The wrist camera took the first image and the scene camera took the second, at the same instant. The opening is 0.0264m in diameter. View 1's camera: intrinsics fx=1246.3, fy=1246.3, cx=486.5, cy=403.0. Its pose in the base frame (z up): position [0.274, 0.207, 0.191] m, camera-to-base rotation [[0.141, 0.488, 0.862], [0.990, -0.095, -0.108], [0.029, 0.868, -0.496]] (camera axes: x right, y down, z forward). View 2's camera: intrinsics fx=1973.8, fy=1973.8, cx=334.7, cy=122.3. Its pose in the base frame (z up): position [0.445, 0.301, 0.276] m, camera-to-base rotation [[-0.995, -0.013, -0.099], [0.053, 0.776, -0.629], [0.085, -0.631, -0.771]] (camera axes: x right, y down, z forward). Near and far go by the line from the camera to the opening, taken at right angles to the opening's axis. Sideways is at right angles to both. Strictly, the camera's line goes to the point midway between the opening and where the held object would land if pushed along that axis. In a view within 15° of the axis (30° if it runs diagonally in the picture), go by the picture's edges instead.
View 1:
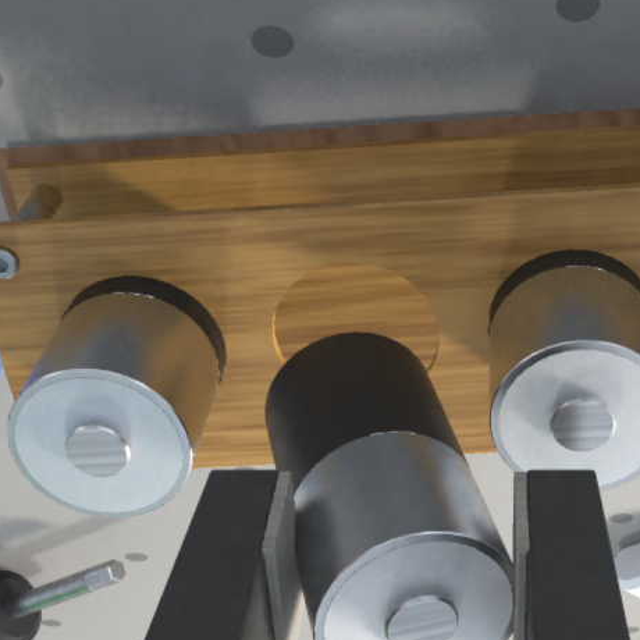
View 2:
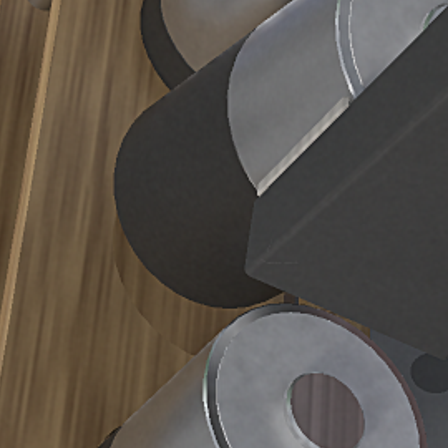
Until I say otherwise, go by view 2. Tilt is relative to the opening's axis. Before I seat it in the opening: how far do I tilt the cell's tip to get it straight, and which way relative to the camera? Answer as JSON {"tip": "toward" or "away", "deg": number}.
{"tip": "toward", "deg": 13}
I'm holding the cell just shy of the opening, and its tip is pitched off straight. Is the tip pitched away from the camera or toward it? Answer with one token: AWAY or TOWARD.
AWAY
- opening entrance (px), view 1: [355, 336]
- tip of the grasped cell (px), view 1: [349, 405]
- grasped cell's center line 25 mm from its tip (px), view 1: [380, 499]
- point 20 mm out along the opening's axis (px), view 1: [343, 406]
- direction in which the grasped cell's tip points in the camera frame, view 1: [-0.26, -0.52, 0.82]
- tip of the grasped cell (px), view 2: [216, 198]
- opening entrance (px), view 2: [212, 266]
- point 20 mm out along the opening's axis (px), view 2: [298, 180]
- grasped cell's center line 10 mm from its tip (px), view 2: [257, 173]
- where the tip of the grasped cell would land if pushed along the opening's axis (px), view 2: [171, 245]
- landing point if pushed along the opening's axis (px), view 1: [355, 367]
